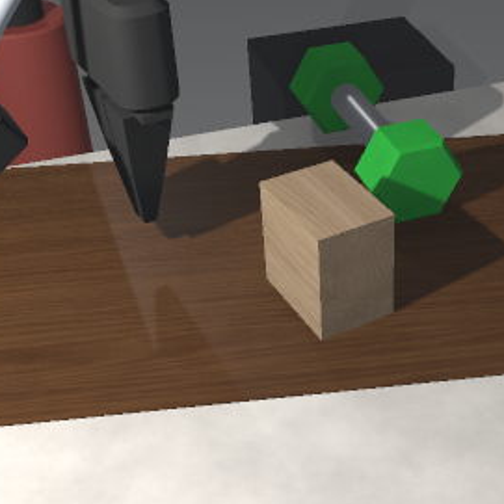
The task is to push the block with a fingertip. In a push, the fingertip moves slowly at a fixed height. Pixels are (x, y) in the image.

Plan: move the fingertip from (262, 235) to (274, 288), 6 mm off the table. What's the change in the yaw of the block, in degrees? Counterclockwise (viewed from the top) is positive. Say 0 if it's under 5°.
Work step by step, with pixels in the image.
In the image, it goes mostly down.
The center of mass is at (327, 248). Projected to the push's height, it's at (328, 287).
The push's line passes left of the center of mass.
Pushing down, left of the center of mass, turns it counterclockwise.
Answer: 31
